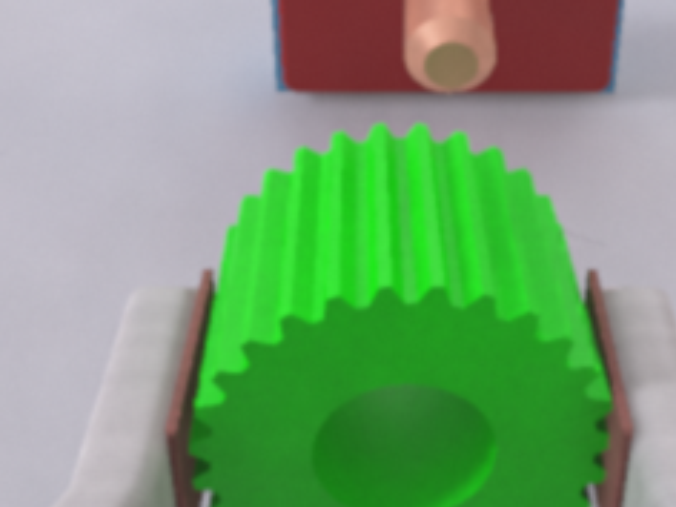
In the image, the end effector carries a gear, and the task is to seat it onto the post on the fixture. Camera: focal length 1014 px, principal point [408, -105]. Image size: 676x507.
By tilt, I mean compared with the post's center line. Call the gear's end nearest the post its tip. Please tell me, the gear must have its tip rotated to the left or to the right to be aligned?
To the right.
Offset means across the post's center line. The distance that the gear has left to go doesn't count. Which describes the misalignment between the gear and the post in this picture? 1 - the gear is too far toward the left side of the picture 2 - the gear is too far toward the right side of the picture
1
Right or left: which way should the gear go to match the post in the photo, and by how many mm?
Right, 6.1 mm
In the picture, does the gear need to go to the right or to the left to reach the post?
It needs to go to the right.
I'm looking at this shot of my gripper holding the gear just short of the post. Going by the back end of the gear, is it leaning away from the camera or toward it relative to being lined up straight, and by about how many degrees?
Toward the camera, 3°
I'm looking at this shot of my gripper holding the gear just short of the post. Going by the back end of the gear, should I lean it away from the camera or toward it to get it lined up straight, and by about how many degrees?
Away from the camera, 3°
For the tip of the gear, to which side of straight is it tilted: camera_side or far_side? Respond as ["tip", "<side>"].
["tip", "far_side"]
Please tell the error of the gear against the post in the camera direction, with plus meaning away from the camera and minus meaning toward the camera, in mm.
+4.5 mm
